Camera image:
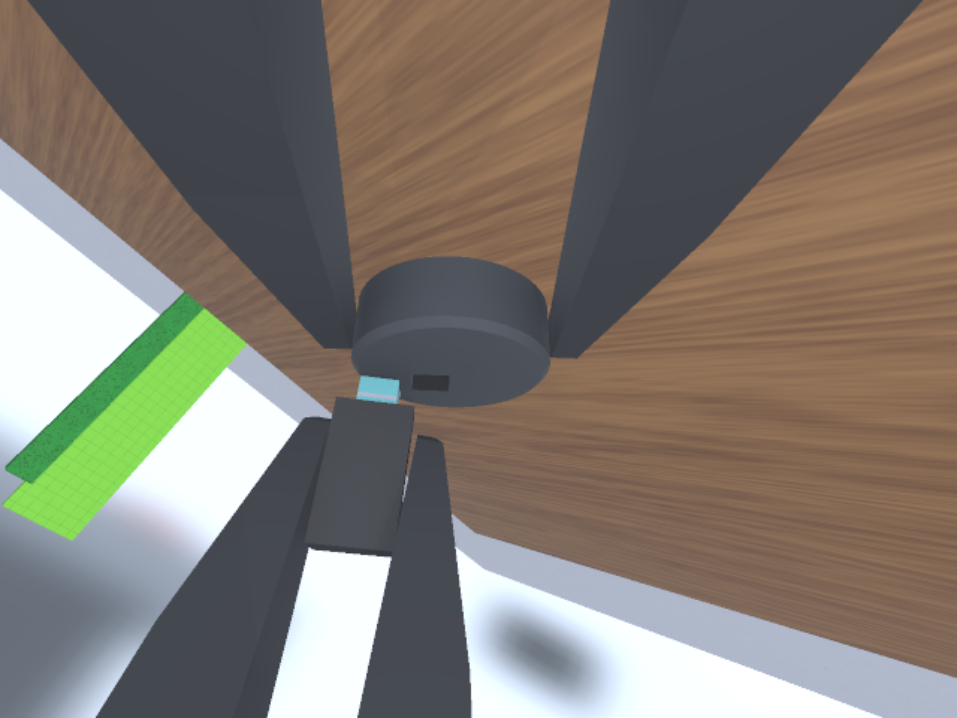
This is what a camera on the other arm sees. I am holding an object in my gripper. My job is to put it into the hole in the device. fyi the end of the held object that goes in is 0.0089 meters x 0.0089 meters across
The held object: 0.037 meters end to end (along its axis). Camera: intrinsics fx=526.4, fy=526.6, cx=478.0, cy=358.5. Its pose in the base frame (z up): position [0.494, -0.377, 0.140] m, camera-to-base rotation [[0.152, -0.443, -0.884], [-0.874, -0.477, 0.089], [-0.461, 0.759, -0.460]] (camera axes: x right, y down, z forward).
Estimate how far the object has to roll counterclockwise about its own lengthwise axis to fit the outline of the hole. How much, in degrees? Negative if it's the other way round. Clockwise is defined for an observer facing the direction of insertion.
4
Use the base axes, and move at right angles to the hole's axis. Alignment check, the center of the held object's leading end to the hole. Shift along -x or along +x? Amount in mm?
0.7 mm +x
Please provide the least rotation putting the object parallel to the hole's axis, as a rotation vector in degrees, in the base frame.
[4, 0, 0]
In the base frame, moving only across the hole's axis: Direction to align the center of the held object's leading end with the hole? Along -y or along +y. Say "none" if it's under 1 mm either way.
-y
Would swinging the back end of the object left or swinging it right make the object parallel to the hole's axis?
right
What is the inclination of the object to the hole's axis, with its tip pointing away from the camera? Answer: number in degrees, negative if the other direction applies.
0
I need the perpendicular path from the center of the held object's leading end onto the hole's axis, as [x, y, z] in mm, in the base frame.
[0.7, -10.2, -5.2]
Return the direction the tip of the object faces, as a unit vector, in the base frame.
[0.00, 0.40, -0.92]
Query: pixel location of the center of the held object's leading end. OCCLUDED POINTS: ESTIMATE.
[381, 385]
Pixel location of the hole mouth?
[429, 382]
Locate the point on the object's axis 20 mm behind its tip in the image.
[366, 468]
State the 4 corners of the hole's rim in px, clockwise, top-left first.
[409, 374], [449, 375], [448, 391], [411, 389]
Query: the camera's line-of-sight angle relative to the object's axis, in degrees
67
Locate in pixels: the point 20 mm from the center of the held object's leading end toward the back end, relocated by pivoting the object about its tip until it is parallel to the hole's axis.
[372, 468]
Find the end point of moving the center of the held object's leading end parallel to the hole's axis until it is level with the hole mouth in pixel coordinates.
[381, 380]
